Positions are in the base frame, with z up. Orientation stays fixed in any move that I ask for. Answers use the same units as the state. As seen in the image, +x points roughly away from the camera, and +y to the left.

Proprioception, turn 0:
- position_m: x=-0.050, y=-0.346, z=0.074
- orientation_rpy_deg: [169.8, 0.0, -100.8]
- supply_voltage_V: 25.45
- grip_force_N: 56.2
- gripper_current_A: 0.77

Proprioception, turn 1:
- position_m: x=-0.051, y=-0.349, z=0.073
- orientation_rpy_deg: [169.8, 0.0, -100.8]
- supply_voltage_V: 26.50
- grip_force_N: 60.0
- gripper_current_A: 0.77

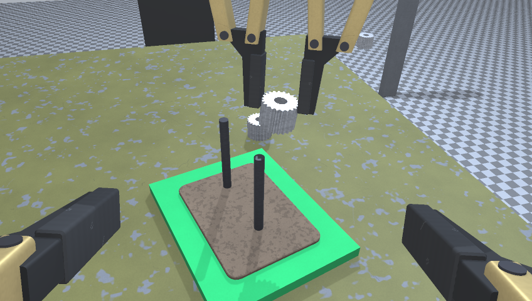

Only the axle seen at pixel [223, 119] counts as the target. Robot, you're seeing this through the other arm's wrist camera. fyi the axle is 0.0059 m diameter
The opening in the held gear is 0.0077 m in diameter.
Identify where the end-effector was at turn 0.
x=-0.050, y=-0.346, z=0.074

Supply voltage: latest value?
26.50 V

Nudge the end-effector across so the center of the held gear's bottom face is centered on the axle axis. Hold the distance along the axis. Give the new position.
x=-0.044, y=-0.316, z=0.073

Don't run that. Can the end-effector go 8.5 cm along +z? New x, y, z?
x=-0.051, y=-0.349, z=0.158
